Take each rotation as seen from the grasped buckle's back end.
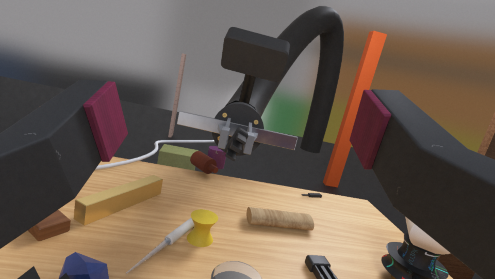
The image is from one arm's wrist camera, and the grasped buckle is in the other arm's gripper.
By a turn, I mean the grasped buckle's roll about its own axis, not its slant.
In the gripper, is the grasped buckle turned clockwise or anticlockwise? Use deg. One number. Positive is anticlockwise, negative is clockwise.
+19
